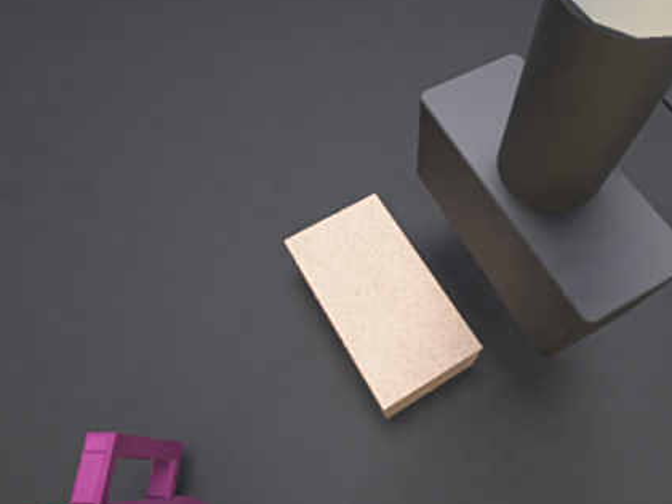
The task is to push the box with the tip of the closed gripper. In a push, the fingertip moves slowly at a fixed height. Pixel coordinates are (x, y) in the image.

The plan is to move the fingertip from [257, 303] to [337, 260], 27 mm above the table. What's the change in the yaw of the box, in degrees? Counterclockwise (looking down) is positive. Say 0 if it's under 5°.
-22
